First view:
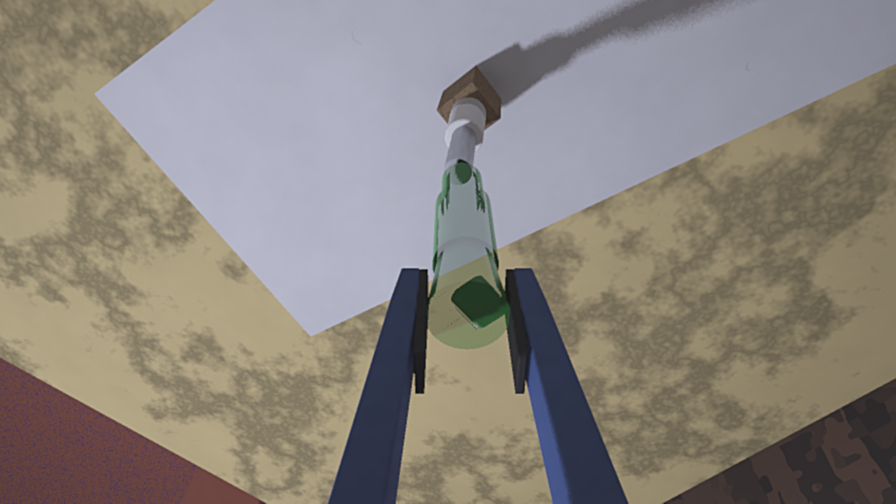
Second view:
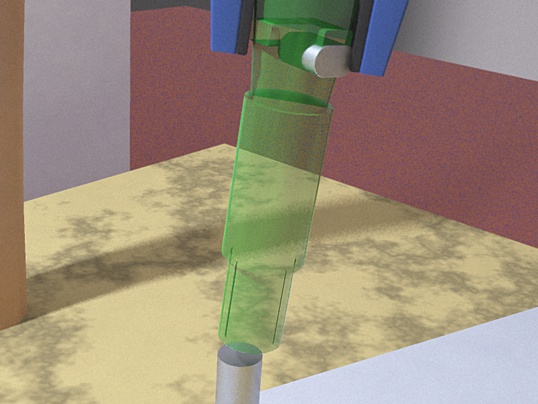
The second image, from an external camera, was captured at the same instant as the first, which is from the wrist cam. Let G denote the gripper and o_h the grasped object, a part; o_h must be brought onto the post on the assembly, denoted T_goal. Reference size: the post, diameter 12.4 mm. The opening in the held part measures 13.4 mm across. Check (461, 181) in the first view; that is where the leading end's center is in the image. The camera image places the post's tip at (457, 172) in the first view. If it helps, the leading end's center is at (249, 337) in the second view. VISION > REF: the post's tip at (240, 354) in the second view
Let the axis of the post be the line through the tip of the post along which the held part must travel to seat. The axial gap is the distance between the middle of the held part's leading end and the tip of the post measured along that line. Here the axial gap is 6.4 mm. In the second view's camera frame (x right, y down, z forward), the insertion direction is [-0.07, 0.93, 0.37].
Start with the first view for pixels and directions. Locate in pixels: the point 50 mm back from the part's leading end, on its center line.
(464, 240)
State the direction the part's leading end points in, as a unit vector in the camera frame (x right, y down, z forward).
[0.00, -0.51, 0.86]
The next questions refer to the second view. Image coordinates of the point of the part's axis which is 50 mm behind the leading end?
(278, 163)
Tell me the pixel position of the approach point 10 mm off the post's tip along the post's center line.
(242, 322)
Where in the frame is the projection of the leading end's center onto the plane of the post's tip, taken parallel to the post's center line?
(248, 357)
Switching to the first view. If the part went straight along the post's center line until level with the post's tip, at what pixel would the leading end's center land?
(462, 175)
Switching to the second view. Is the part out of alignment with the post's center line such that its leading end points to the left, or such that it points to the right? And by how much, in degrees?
Left, 5°
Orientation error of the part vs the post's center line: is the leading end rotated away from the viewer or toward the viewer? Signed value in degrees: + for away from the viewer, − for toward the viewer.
0
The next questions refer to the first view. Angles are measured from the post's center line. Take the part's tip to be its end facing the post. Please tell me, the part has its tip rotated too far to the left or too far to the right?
Too far to the left.
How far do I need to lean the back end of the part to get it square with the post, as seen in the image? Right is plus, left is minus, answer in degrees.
-5°
